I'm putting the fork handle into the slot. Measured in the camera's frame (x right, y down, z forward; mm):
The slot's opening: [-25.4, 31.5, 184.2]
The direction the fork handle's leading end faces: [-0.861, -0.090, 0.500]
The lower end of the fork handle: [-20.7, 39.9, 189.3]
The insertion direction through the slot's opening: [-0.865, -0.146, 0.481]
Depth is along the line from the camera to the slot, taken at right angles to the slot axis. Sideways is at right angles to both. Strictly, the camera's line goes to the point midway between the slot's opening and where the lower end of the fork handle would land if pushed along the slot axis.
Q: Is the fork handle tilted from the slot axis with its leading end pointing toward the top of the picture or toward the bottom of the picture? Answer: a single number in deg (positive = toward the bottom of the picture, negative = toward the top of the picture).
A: +3
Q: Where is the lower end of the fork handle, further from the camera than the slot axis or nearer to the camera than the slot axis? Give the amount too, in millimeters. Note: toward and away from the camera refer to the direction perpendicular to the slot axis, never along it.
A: Further, 9 mm
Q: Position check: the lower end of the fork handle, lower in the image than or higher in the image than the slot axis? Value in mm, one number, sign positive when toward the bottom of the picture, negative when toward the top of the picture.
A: +6
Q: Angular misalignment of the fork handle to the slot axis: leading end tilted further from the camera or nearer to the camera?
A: Further
